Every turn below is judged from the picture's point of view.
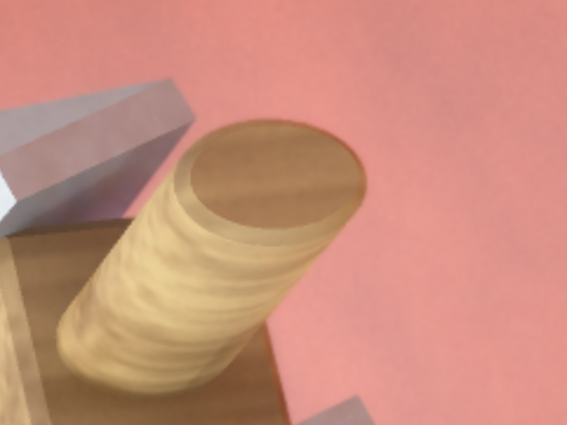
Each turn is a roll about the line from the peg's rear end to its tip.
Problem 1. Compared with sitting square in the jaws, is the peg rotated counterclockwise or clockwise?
clockwise
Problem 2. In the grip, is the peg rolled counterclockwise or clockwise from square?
clockwise
